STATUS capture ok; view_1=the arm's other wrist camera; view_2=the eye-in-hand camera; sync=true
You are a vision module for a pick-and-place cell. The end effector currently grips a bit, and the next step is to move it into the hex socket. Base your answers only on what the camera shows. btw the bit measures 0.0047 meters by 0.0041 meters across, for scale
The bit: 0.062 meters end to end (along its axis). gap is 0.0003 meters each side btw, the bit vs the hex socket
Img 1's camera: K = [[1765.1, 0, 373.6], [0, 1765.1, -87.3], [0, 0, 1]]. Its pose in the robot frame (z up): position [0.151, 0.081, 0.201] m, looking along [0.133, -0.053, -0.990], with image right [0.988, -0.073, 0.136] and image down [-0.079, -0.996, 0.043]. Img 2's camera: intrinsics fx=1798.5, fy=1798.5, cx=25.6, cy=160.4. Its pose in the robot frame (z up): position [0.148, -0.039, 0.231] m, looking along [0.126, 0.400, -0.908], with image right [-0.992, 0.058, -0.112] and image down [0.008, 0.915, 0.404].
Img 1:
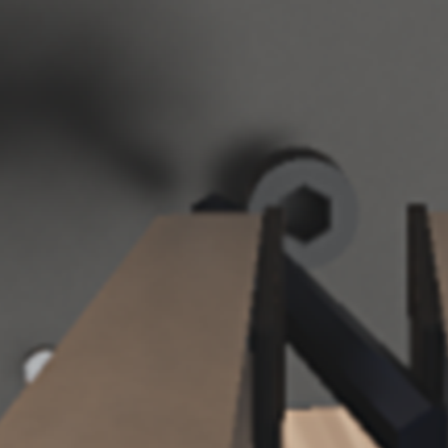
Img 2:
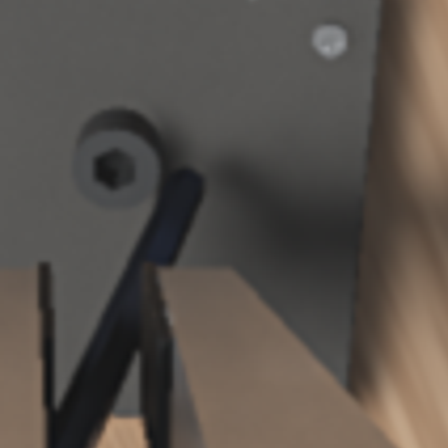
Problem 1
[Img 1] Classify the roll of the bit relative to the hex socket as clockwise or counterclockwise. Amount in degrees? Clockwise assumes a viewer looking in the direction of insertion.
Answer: 0°

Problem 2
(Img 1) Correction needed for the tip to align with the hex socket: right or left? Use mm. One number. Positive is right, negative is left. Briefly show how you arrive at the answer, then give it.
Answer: Tip at (212, 217), hex socket at (304, 214)
Gap along the axis ≈ 1.6 mm
Pushed straight in, it lands at (211, 213)
Its miss has a component of 92.4 px left
Scale that way ≈ 11.04 px/mm
Offset = 92.4 / 11.04 = 8.4 mm
Final answer: 8.4

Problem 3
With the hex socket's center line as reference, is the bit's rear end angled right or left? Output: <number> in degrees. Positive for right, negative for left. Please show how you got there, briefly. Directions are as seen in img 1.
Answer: Tip at (212, 217)
50 mm back along its center line: (371, 383)
If it were straight, that would be at (249, 390)
The difference has a component of 122.3 px right
At about 16.12 px/mm, that's 122.3 / 16.12 = 7.6 mm
Its rear end leans asin(7.6 / 50) = 9° that way, so its tip points left
Final answer: 9
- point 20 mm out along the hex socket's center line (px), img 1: (328, 267)
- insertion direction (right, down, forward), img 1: [-0.14, -0.04, 0.99]
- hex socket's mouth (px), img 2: (115, 170)
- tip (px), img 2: (187, 183)
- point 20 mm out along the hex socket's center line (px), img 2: (102, 248)
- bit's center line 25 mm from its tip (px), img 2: (143, 282)
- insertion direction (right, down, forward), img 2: [0.11, -0.40, 0.91]
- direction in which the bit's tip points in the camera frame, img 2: [0.26, -0.39, 0.88]
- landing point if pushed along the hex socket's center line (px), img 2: (188, 177)
